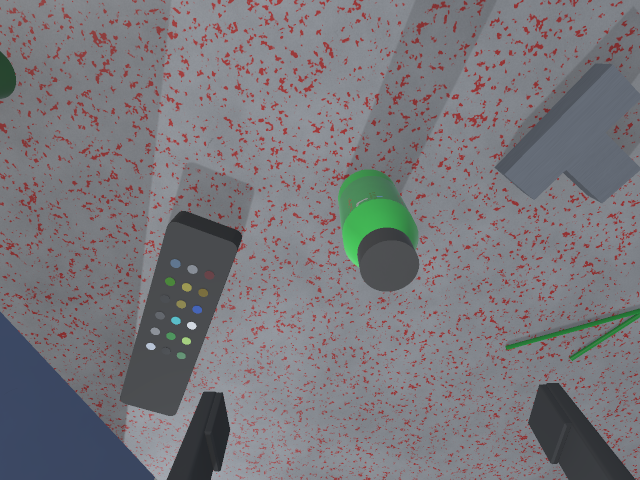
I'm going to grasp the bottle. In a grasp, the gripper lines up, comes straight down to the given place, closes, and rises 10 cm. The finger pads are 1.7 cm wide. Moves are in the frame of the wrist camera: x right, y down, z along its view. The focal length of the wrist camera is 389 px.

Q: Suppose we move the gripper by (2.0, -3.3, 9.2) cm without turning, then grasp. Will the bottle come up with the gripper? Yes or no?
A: No
